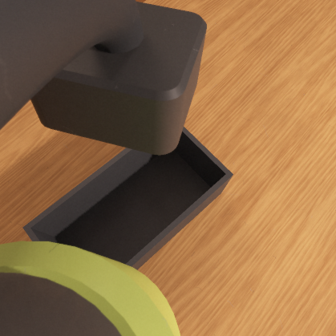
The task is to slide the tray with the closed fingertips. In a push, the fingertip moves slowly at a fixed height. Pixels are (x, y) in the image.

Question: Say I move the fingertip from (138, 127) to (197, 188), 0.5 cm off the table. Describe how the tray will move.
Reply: It slides, and turns clockwise by about 45° (seen from above).
